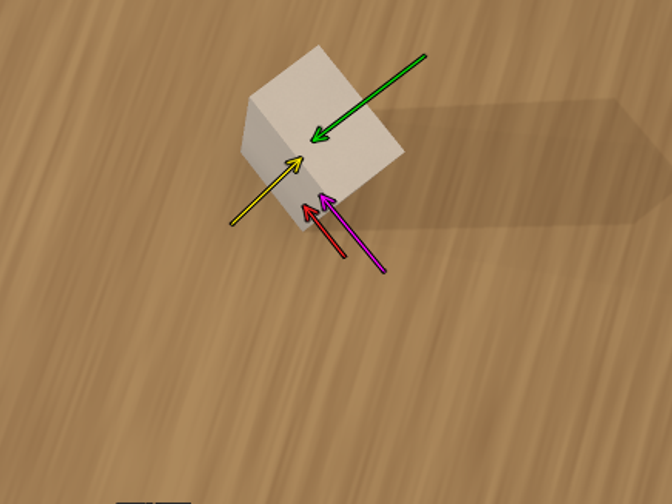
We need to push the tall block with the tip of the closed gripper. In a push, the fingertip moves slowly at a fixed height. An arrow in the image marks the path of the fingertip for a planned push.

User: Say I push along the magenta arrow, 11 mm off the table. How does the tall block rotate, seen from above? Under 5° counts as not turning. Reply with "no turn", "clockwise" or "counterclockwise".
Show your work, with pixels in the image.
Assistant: The push goes from (383, 271) to (321, 195).
In the image, it goes mostly up.
The center of mass is at (309, 152). Projected to the push's height, it's at (299, 168).
The push's line passes through the center of mass.
Pushing up, through the center of mass, slides it with almost no turn.
Answer: no turn
